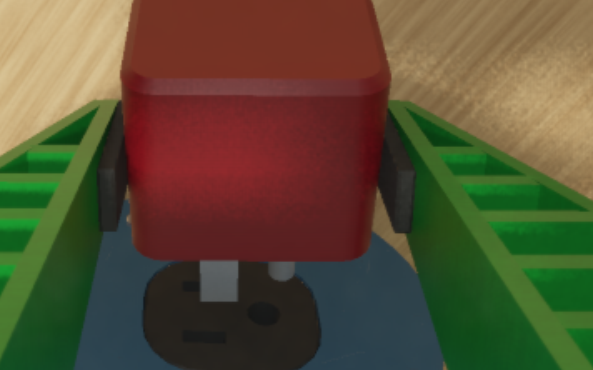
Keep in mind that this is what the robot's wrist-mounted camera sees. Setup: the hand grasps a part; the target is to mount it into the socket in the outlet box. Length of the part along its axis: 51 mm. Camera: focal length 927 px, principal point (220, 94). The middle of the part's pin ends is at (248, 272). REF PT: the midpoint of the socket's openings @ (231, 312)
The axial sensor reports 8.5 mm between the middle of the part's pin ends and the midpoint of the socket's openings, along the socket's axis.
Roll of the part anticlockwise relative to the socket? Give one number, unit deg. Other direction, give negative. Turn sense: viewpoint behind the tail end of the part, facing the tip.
-1.9

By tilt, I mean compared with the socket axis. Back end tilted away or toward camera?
toward

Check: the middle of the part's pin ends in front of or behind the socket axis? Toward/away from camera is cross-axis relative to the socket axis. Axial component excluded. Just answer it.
Behind
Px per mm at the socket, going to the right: 5.5
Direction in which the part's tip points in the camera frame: [0.00, 0.82, 0.57]
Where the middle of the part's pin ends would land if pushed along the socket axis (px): (243, 307)
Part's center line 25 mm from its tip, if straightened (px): (263, 157)
